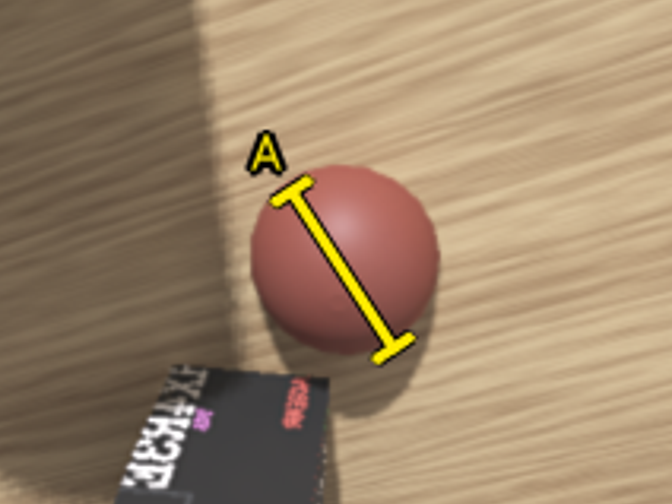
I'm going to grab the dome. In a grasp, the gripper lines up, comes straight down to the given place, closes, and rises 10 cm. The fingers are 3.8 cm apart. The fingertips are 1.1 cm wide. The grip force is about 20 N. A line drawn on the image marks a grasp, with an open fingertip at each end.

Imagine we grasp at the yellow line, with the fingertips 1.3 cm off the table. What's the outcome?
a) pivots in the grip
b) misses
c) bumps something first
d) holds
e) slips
e
